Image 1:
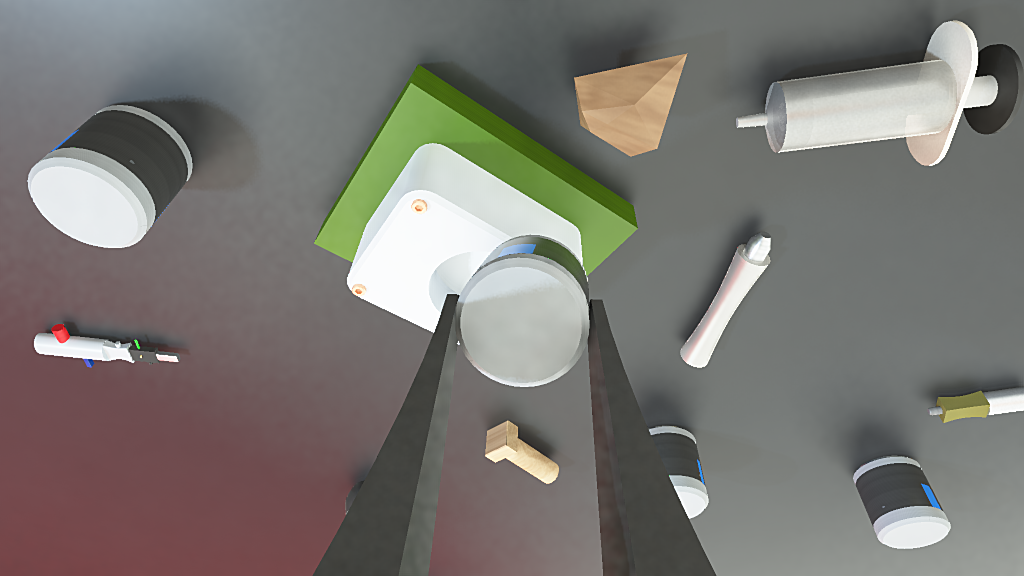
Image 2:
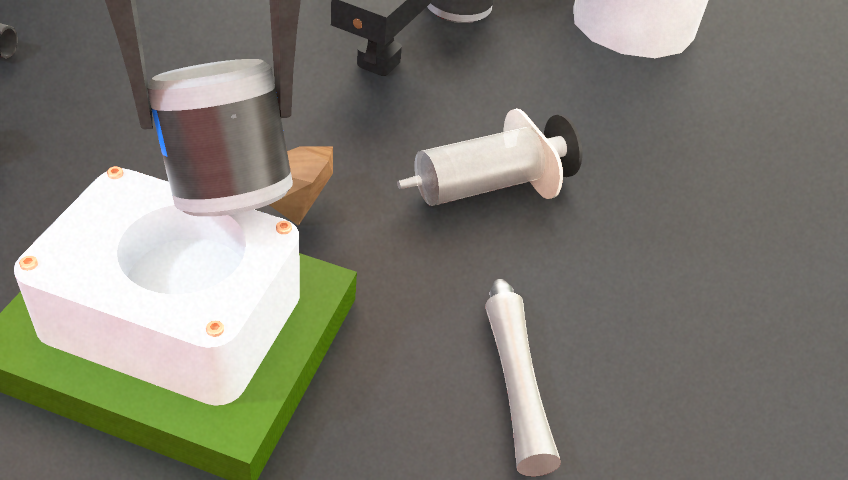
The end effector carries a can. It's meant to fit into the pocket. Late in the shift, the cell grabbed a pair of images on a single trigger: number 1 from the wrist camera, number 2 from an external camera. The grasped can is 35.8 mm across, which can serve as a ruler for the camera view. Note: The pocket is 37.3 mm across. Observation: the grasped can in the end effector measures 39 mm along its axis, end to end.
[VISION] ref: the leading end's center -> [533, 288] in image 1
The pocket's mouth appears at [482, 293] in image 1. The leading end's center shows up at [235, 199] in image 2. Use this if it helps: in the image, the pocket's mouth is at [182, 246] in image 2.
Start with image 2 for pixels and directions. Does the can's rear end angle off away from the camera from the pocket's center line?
Yes
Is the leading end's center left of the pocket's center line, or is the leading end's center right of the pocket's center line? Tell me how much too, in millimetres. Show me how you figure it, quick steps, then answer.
Leading end at [235, 199], pocket at [182, 246]
Gap along the axis ≈ 7.7 mm
Pushed straight in, it lands at [236, 217]
Its miss has a component of 57.7 px right
Scale that way ≈ 3.37 px/mm
Offset = 57.7 / 3.37 = 17.1 mm
Answer: Right, 17.1 mm
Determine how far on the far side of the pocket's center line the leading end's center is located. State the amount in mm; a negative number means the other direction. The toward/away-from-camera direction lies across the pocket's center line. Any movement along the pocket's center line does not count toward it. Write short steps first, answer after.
Image 2: leading end at [235, 199], pocket at [182, 246]
Image 1: leading end at [533, 288], pocket at [482, 293]
Let g be the gap along the axis, d the offset away from image 2's camera, and s the offset to the right in image 2
s ≈ 17.1 mm
In image 2 it looks 12.1 mm out along the axis: 0.7 g + 0.71 d - 0.03 s = 12.1
In image 1 it looks -3.2 mm out along the axis: 0.69 g - 0.72 d - 0.06 s = -3.2
Solving: g = 7.6 mm, d = 10.3 mm
Answer: 10.3
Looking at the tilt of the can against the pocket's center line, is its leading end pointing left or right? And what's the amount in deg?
Right, 6°
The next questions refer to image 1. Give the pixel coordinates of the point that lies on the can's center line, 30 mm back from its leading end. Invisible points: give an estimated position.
[523, 315]
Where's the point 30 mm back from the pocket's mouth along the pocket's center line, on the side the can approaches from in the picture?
[475, 359]
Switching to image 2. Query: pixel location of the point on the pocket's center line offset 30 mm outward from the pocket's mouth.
[170, 170]
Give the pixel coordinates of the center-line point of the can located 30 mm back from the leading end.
[215, 101]
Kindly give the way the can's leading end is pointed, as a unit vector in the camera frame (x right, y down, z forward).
[0.13, 0.93, 0.34]
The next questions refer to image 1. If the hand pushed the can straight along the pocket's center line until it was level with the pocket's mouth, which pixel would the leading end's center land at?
[533, 272]
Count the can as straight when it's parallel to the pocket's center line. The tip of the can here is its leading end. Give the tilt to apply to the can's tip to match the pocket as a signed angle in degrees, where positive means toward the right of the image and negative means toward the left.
-6°
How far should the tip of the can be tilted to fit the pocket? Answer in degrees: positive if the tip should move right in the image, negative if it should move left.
-6°
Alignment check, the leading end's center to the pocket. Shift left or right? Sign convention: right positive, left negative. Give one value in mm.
-16.8
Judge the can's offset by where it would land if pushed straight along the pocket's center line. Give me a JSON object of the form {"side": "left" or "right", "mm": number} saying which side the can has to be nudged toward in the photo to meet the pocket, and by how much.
{"side": "left", "mm": 16.8}
